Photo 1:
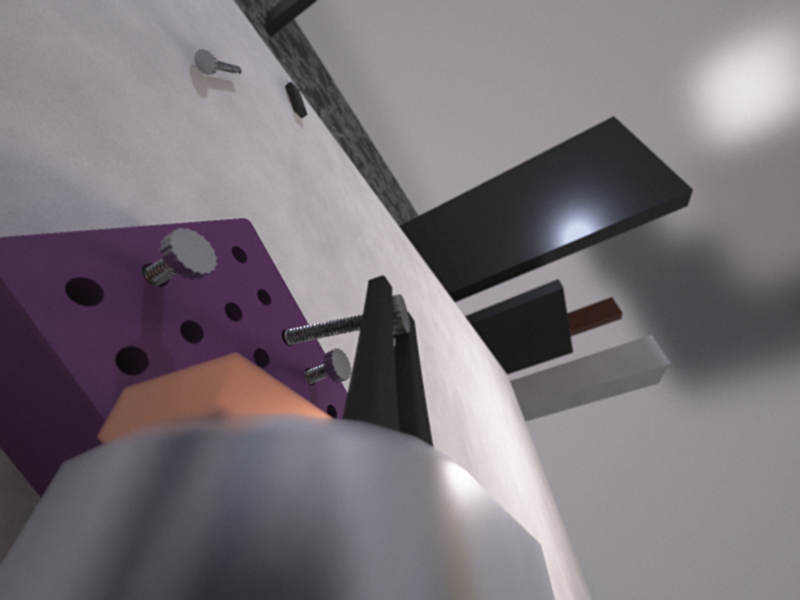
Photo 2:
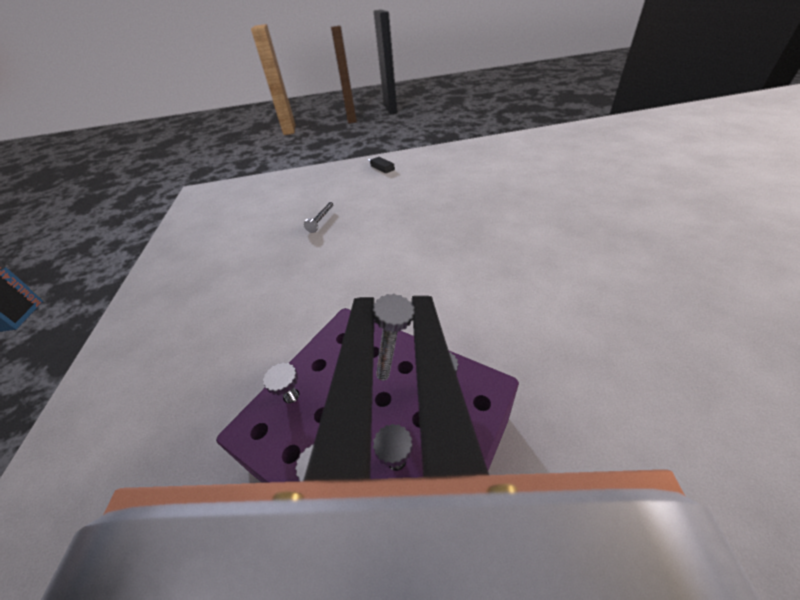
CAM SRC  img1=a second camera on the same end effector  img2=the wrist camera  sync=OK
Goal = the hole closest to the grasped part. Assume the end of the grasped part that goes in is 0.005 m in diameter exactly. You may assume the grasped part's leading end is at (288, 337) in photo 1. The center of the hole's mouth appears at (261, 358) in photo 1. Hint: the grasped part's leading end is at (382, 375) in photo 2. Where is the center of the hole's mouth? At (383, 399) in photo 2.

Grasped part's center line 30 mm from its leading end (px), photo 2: (390, 326)
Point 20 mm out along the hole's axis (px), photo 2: (376, 369)
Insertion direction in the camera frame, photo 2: [0.09, 0.72, 0.69]
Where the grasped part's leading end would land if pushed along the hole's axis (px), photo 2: (385, 388)
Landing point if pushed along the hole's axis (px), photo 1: (266, 347)
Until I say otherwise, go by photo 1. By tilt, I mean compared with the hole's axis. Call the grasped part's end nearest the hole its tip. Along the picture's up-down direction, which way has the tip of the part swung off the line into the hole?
Upward
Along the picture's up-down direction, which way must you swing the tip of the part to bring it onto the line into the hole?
Downward
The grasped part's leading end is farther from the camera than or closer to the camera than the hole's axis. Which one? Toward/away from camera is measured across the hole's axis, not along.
Farther
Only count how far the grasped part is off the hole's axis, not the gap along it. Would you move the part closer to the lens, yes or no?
Yes
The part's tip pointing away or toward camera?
toward
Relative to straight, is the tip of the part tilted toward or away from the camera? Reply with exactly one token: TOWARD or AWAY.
TOWARD
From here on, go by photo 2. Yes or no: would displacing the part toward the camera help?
Yes
